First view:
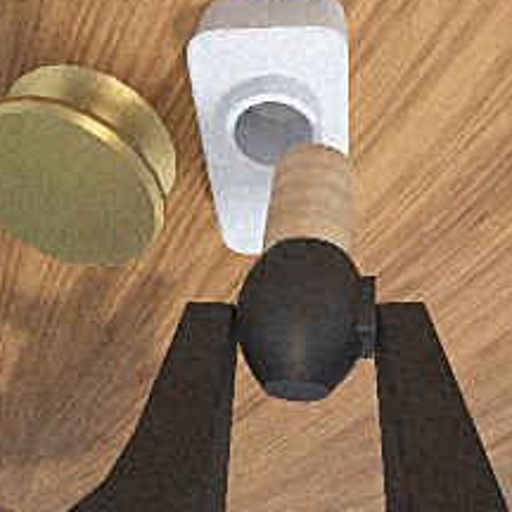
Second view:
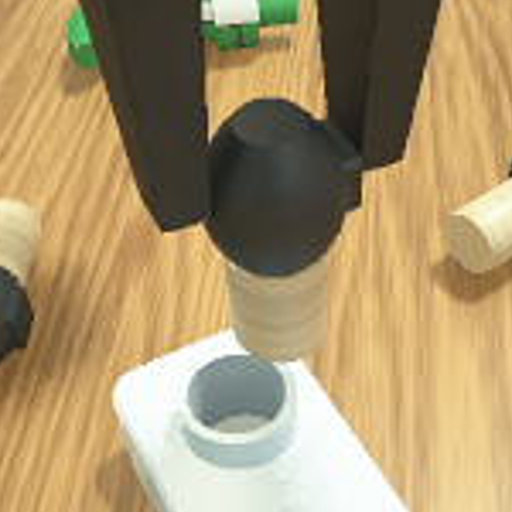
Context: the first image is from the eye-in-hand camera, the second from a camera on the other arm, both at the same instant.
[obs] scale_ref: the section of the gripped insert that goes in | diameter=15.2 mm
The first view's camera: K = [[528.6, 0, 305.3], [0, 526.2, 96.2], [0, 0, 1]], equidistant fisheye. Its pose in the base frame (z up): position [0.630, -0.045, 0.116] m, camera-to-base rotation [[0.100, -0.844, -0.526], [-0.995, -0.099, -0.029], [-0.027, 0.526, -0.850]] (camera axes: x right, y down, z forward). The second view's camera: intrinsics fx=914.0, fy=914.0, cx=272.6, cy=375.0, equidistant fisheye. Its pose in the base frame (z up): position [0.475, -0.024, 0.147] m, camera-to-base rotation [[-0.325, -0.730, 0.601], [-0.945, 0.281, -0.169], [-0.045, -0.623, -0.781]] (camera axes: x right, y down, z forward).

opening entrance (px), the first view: [273, 135]
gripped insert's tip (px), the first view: [314, 171]
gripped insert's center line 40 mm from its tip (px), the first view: [298, 371]
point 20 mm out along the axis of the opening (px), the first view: [264, 201]
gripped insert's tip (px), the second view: [280, 325]
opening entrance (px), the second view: [236, 392]
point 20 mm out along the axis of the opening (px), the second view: [226, 310]
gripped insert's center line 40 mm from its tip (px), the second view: [269, 139]
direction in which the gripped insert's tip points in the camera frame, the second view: [0.04, 0.53, 0.85]
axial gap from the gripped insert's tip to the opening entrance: 11.8 mm
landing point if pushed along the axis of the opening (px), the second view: [283, 372]
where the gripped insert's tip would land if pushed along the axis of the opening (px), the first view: [315, 134]

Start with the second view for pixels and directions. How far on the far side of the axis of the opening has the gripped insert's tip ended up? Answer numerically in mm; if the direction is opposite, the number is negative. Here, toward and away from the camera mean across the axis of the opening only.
3.4

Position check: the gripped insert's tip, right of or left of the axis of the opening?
right

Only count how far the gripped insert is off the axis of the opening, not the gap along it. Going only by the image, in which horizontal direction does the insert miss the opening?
Rightward

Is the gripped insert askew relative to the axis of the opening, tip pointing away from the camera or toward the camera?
away

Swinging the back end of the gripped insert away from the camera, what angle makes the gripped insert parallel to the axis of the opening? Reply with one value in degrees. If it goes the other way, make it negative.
7
